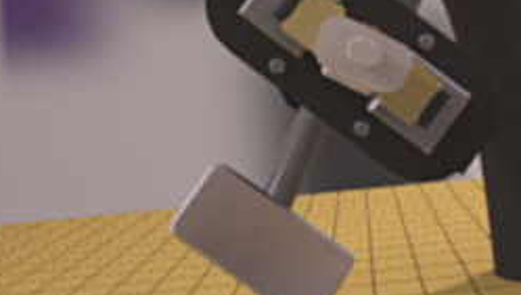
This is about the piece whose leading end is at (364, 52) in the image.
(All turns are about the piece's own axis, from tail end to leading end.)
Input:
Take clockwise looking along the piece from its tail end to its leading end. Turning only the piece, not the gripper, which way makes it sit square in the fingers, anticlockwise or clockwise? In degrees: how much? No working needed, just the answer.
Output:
11° anticlockwise
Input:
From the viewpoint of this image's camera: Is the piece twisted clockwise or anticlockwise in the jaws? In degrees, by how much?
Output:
11° anticlockwise
